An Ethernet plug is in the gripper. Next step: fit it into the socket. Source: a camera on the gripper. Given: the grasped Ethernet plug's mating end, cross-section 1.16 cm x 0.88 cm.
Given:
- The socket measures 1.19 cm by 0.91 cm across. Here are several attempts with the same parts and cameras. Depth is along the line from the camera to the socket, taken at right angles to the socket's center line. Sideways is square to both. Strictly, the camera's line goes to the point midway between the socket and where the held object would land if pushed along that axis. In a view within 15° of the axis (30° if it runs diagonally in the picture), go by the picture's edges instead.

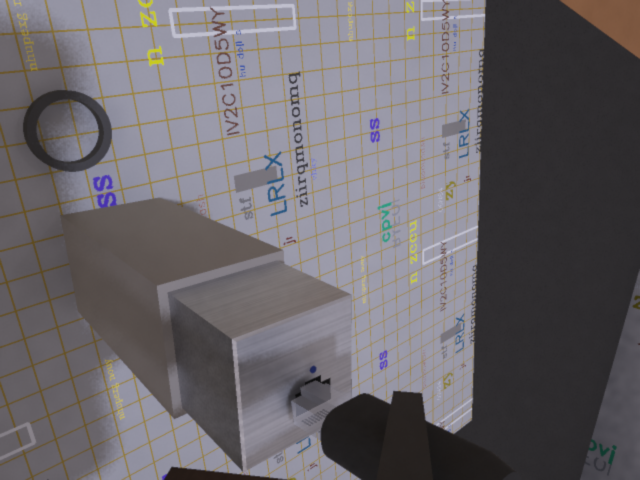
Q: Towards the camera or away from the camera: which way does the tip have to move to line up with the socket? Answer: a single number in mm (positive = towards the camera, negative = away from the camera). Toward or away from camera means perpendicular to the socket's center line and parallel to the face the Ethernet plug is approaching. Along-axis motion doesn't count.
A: -2
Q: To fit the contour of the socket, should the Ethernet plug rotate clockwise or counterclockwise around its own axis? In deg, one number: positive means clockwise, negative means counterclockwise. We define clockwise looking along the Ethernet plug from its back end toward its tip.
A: 0.1
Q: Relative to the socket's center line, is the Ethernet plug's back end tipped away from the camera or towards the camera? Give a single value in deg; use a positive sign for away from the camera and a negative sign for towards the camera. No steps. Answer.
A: -5.6
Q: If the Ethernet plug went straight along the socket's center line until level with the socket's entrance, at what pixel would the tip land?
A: (305, 399)
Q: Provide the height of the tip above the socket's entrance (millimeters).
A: 2 mm

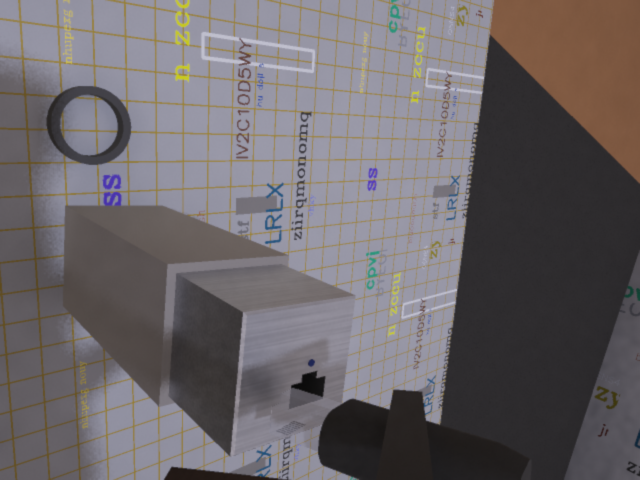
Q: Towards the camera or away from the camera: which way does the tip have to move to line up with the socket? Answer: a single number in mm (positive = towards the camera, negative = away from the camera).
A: -10
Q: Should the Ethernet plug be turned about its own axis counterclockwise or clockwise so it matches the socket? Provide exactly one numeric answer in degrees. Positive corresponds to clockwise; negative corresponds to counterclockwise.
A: -3.1
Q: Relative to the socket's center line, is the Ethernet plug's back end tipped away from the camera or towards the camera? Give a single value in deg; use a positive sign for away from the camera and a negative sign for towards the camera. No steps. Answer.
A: 11.0
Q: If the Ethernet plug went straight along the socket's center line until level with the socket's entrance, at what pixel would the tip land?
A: (270, 401)
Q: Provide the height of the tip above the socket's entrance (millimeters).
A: 6 mm

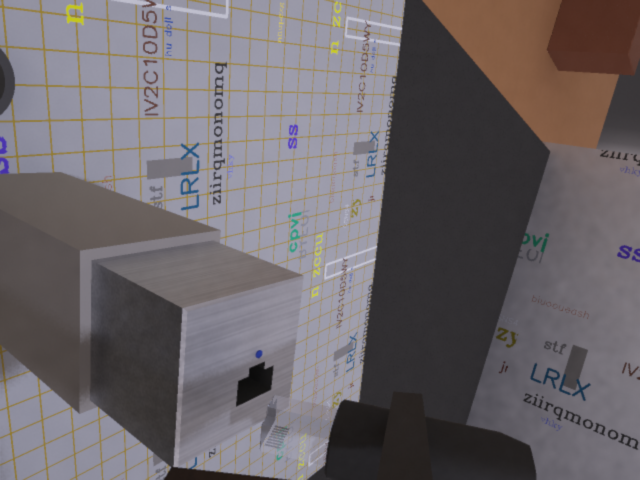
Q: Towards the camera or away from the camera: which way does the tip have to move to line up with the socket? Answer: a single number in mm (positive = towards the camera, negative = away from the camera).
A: -2
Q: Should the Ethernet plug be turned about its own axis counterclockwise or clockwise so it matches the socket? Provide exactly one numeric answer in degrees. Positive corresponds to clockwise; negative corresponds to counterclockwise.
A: 1.9
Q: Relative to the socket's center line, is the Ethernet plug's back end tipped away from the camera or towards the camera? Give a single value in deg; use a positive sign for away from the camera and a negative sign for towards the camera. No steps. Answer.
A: 19.7
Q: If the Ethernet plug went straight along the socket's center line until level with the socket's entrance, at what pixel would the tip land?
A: (239, 403)
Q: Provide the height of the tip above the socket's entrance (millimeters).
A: 10 mm

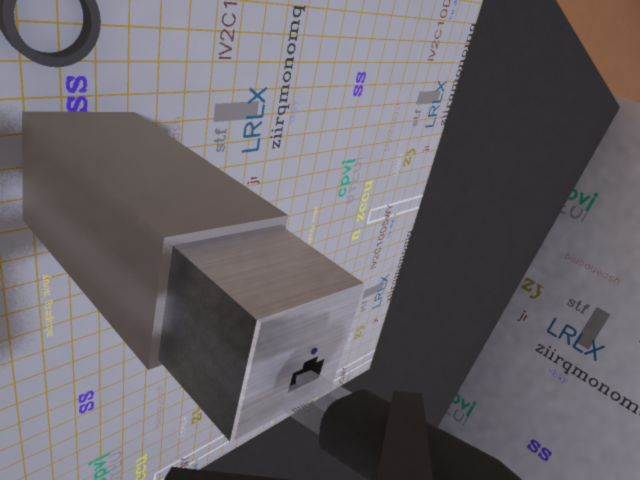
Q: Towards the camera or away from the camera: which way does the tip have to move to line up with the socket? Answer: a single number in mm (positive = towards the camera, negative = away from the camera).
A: -4
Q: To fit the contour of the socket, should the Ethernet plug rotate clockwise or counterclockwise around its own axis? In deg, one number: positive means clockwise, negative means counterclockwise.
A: -3.5
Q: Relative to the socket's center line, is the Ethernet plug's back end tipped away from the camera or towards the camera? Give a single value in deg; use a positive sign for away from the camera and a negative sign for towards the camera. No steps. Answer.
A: -12.8
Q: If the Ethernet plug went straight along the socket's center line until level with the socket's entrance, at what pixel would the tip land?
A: (290, 382)
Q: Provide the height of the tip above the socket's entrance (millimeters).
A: 4 mm

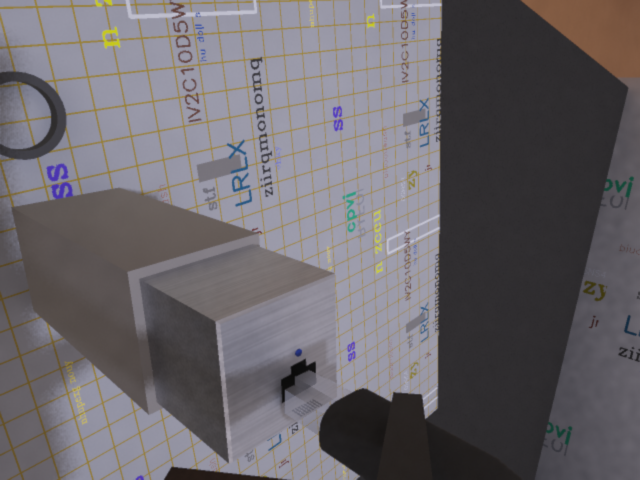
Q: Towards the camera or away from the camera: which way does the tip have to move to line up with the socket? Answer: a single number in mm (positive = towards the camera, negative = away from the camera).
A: 1
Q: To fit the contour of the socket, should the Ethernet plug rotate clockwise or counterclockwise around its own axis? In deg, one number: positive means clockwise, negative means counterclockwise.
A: -4.0
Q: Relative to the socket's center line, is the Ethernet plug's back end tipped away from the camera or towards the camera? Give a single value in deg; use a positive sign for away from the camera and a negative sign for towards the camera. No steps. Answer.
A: 0.0
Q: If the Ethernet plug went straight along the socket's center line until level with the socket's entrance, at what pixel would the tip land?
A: (298, 390)
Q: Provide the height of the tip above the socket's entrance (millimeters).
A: 1 mm

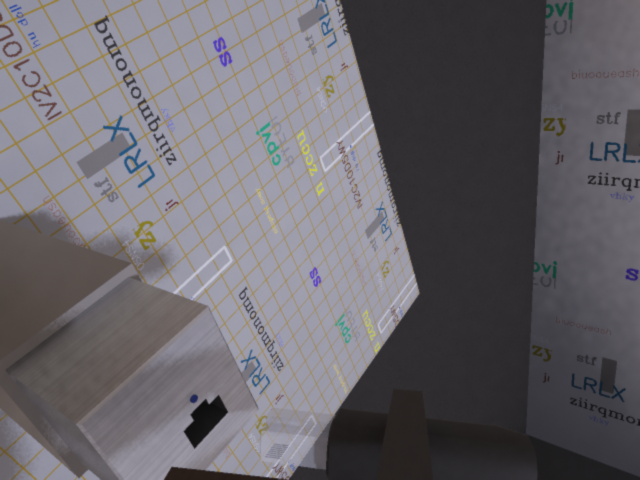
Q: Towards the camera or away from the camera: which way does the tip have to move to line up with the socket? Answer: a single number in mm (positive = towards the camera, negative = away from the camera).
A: 0
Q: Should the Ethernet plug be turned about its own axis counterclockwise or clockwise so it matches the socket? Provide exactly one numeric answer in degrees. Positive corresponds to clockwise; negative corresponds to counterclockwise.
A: -36.4
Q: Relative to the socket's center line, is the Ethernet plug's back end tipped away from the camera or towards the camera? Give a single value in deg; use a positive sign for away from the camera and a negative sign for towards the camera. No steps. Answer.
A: 20.5
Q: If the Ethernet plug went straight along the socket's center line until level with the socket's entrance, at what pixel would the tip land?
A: (215, 407)
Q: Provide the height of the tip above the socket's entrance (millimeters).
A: 18 mm

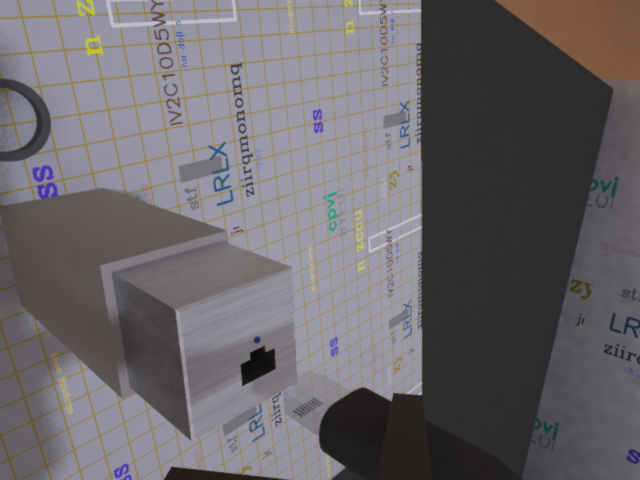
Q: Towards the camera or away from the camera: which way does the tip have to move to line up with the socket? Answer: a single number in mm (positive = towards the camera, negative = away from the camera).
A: 0
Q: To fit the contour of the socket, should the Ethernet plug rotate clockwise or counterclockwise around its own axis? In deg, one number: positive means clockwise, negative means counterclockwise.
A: 0.0
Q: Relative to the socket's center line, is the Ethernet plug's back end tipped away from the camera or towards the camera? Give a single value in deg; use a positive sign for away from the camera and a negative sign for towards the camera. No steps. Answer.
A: 0.0
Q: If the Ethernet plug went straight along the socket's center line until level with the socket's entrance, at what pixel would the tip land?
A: (258, 366)
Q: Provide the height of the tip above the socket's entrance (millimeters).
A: 17 mm

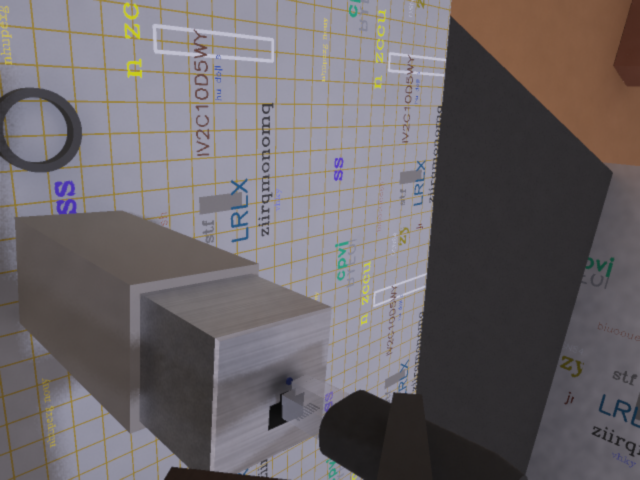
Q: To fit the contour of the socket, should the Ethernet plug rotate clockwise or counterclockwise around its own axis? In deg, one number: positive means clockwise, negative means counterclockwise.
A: 5.6
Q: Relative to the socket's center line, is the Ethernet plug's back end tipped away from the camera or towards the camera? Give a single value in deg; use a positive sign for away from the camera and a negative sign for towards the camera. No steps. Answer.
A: 0.6
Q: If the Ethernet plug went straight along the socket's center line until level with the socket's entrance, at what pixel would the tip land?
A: (291, 392)
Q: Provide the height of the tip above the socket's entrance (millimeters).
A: 3 mm
